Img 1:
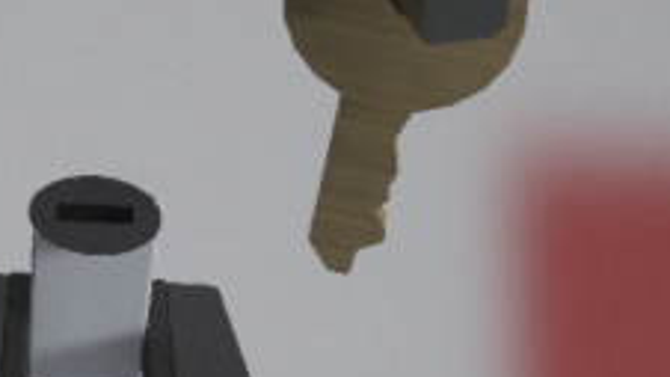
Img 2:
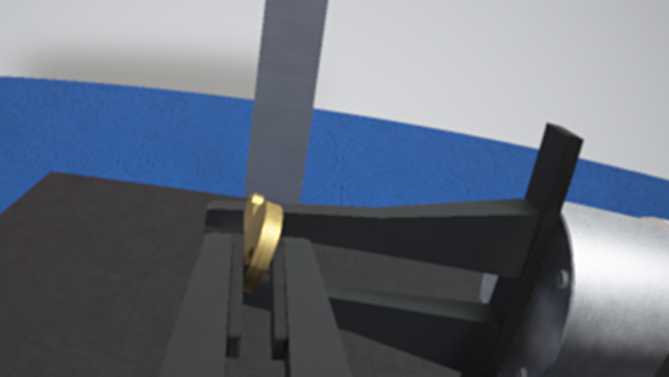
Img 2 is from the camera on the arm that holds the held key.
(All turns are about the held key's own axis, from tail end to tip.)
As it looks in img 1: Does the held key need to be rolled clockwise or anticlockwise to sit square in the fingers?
anticlockwise
